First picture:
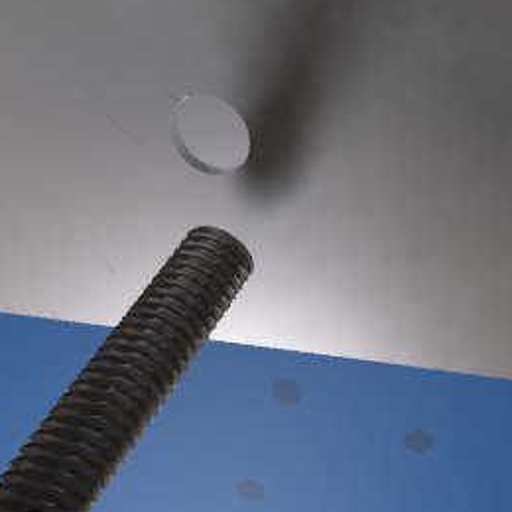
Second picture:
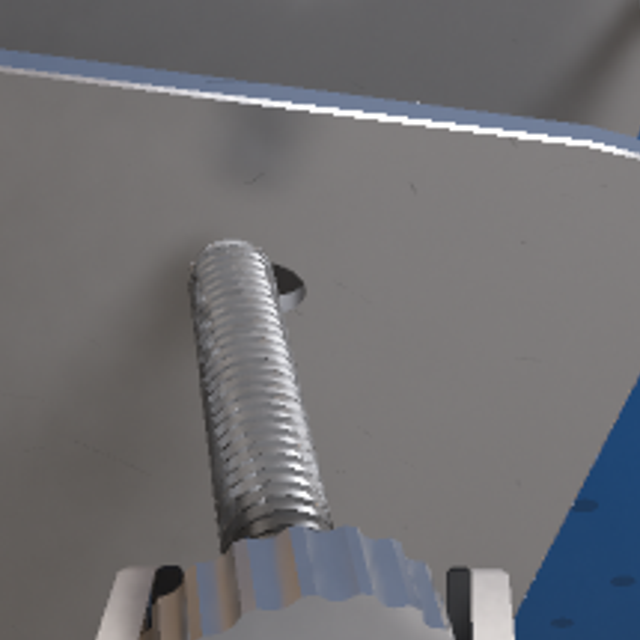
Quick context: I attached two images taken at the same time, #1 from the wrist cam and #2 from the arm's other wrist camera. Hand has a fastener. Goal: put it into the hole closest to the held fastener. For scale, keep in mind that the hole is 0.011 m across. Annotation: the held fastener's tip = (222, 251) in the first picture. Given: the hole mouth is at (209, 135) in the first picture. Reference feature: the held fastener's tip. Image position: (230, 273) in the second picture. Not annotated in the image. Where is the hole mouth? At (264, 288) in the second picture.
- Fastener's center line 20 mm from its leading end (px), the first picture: (147, 354)
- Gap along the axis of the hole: 8.5 mm
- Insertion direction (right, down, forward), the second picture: [0.00, -0.78, 0.62]
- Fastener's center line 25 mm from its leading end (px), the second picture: (253, 403)
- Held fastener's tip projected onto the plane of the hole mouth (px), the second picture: (239, 219)
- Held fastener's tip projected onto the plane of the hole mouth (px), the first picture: (240, 229)
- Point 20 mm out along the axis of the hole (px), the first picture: (154, 180)
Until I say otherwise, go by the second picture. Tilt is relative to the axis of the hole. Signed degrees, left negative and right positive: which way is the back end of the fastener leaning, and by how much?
+10°
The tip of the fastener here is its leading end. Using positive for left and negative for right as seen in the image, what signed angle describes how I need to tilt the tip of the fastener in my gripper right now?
-10°
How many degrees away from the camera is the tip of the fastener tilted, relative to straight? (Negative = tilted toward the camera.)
21°
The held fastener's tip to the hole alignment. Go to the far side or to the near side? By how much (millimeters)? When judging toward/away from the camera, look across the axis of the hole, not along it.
13.0 mm to the far side
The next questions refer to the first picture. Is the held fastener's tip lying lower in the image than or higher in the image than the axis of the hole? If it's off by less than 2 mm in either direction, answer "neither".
Lower
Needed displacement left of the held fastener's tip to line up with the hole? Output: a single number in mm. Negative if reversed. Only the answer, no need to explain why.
1.4
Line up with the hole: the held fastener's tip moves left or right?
Left
